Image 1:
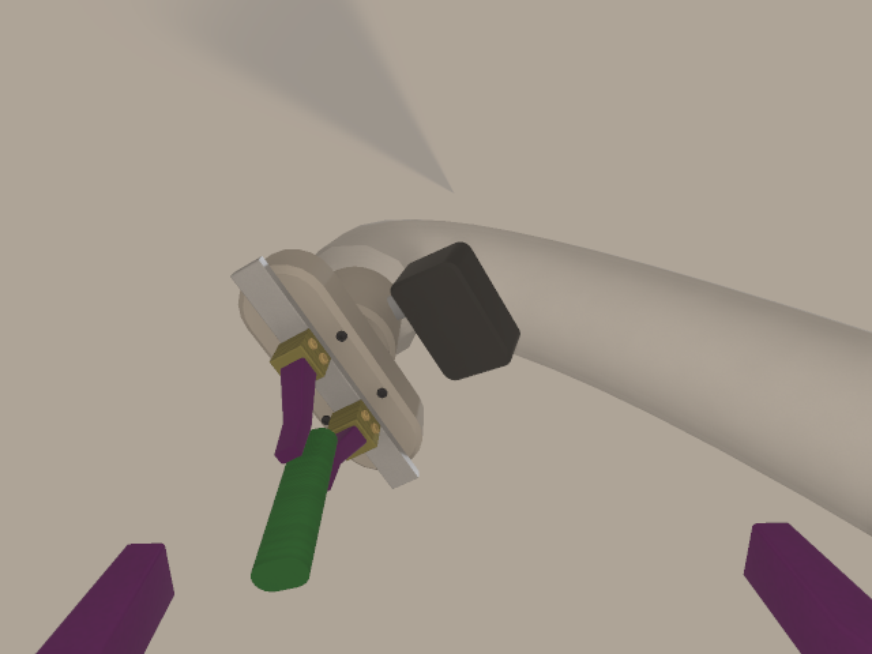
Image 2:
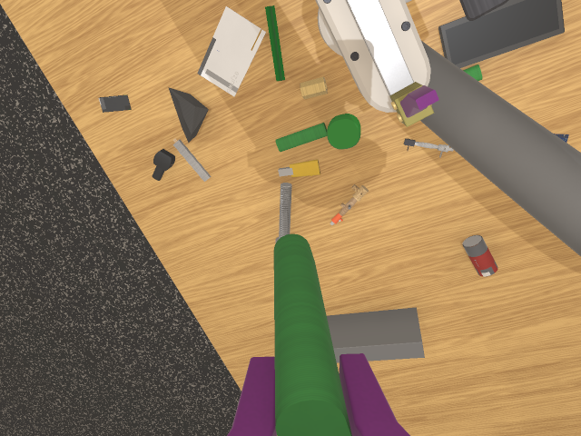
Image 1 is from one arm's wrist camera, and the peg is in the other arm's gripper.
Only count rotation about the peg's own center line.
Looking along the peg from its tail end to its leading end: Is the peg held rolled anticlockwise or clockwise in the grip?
Anticlockwise
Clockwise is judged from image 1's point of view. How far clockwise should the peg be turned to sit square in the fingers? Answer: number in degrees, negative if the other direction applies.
-16
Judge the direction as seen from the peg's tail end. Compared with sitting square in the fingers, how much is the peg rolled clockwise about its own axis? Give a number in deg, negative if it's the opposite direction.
-16
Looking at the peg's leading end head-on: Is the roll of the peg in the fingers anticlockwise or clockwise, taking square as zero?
Clockwise
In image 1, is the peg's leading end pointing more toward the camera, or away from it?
Toward
